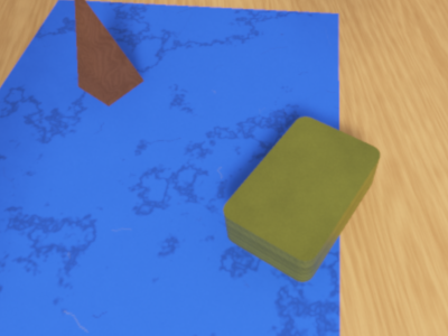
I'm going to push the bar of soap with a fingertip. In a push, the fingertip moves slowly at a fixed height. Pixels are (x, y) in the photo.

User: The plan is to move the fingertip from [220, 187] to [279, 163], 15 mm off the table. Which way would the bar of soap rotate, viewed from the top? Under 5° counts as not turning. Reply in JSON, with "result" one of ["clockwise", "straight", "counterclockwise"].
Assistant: {"result": "clockwise"}
